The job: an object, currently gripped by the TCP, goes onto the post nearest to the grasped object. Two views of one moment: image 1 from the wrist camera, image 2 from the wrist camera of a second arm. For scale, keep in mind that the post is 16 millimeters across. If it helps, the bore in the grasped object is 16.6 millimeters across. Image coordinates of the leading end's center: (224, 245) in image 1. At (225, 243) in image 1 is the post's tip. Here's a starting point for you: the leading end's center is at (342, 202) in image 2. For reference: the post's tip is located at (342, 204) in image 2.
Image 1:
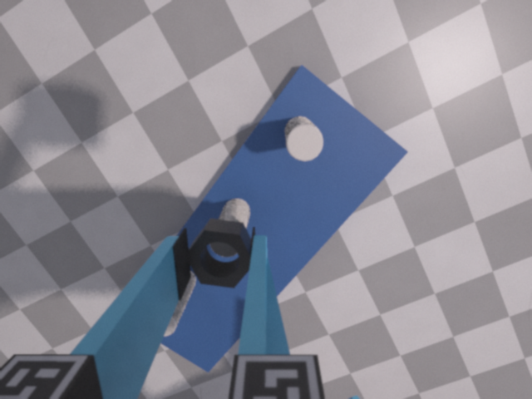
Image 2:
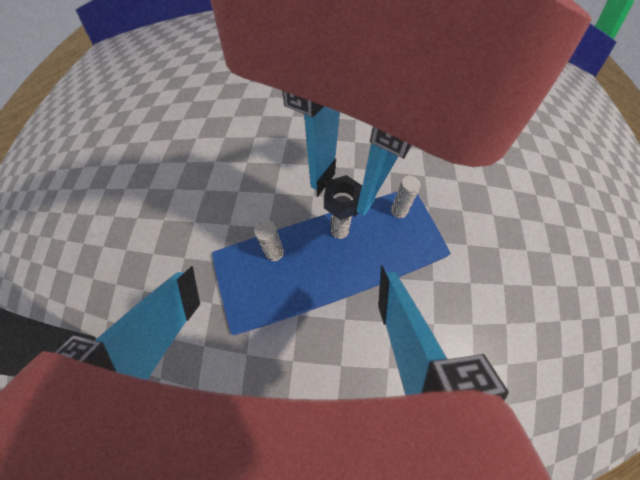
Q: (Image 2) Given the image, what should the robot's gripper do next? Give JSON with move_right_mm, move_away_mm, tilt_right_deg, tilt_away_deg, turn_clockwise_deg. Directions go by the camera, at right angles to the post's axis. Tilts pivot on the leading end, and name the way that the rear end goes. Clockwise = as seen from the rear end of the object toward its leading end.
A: {"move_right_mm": 0.1, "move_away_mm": 0.1, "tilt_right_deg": 0, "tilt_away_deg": 0, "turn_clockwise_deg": 0}
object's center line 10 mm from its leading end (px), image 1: (221, 256)
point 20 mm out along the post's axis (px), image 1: (217, 264)
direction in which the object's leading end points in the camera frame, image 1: [0.05, -0.30, 0.95]
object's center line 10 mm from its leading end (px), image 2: (343, 194)
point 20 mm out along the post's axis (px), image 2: (344, 188)
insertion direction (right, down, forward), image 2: [0.01, 0.41, 0.91]
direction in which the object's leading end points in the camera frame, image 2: [0.01, 0.41, 0.91]
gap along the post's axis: 2.5 mm
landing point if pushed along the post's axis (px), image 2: (342, 204)
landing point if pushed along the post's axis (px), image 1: (225, 243)
